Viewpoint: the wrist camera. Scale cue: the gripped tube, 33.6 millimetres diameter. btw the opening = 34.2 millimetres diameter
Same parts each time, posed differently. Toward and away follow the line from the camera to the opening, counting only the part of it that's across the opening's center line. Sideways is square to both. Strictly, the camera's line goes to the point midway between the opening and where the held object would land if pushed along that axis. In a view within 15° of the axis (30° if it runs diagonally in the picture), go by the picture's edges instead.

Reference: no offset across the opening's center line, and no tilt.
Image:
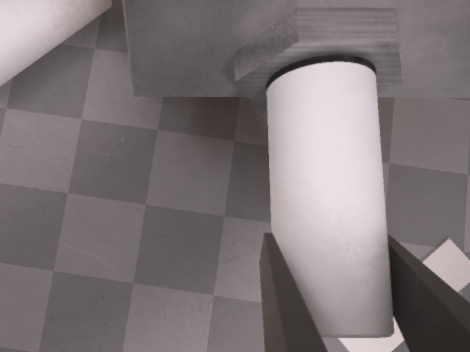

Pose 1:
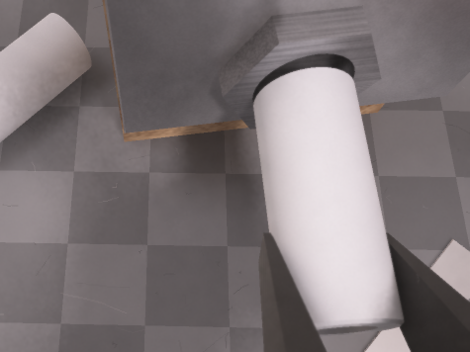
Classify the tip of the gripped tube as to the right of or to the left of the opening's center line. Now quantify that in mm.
Left, 0.8 mm

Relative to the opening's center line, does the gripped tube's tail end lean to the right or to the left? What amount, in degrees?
Left, 4°

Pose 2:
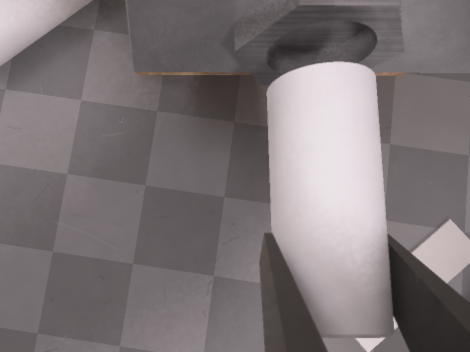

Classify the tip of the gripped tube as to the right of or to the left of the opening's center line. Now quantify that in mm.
Left, 0.7 mm

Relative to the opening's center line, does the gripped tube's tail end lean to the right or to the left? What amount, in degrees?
0°

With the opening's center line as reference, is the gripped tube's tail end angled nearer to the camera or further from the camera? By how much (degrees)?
0°

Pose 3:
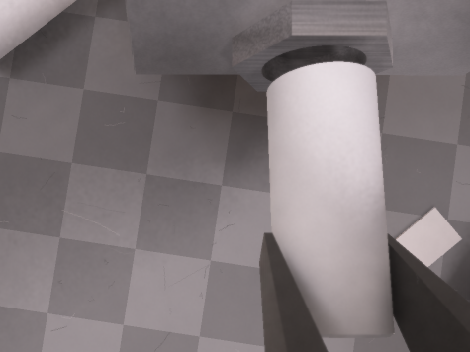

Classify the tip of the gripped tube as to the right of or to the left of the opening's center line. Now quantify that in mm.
Right, 2.2 mm

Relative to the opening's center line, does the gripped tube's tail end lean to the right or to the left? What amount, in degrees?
Right, 2°

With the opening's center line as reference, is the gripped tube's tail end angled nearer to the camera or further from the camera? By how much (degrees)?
Nearer, 6°

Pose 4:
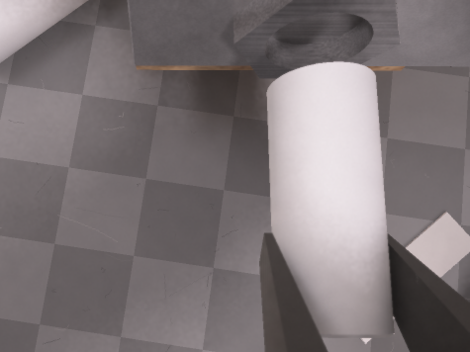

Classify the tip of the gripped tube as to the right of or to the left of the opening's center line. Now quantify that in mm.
0.0 mm

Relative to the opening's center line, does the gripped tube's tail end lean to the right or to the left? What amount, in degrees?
0°

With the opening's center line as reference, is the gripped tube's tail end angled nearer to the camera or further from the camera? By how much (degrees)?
0°

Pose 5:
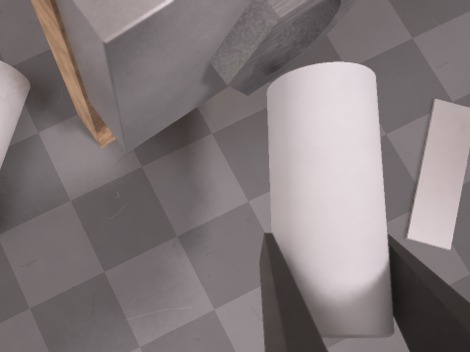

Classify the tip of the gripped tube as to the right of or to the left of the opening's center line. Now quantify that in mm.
Left, 3.2 mm

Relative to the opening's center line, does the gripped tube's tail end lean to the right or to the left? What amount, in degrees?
Left, 30°

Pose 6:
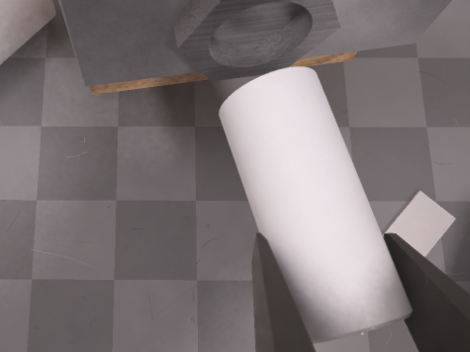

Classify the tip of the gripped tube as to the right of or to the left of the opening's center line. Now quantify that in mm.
Left, 1.7 mm

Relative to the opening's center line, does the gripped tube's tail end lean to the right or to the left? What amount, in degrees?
Right, 8°

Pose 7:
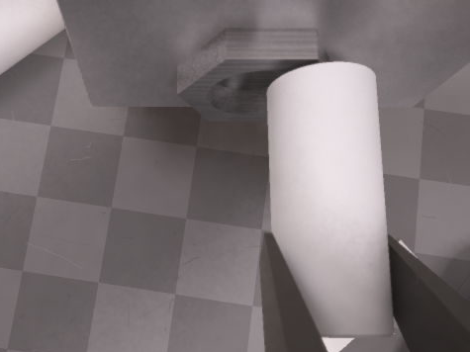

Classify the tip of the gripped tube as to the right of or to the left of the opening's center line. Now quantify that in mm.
Right, 20.8 mm

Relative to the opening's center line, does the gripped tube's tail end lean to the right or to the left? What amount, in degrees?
0°

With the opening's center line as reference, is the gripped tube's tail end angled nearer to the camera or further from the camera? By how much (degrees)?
0°
